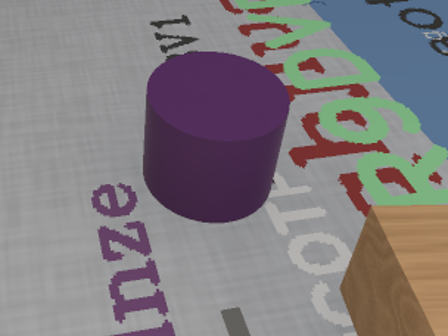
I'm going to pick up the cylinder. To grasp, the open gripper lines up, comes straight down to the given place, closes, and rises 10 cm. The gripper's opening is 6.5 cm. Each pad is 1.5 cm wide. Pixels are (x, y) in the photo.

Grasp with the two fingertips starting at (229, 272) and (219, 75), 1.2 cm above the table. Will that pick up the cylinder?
Yes.
